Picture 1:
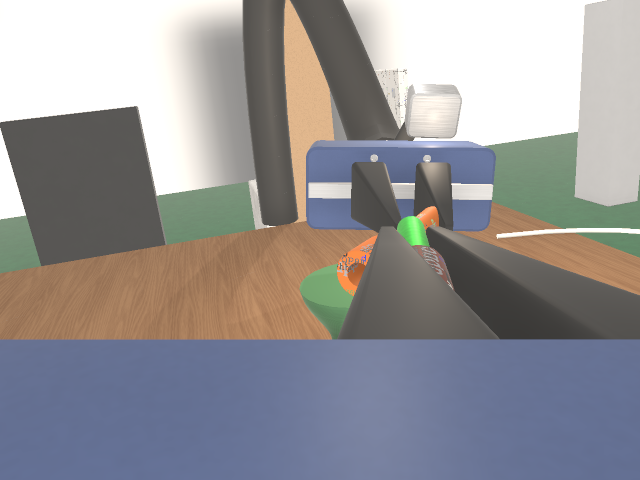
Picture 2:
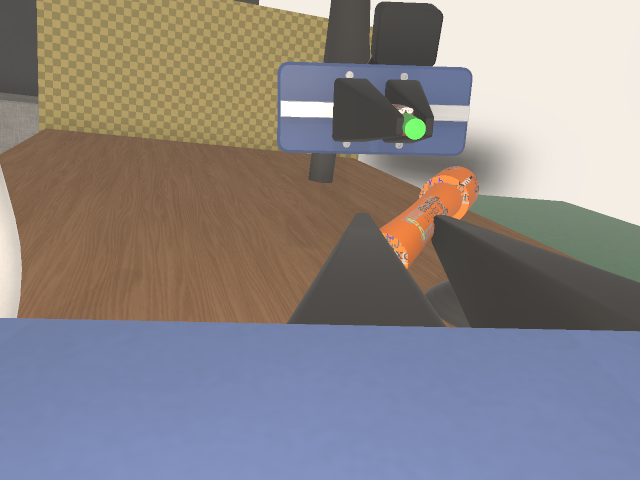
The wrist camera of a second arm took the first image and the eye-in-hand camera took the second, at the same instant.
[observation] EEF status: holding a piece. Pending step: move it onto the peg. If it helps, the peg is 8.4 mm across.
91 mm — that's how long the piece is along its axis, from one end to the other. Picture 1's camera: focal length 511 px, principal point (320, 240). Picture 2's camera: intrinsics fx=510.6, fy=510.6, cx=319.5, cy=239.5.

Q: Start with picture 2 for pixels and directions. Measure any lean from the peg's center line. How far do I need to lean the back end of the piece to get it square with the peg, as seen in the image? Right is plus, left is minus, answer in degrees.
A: 22°
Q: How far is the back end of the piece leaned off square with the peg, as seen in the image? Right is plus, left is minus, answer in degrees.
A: -22°
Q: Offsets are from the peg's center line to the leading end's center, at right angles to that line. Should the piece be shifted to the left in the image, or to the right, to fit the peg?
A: It should be shifted to the left.
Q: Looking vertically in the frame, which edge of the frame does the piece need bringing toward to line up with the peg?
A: The top edge
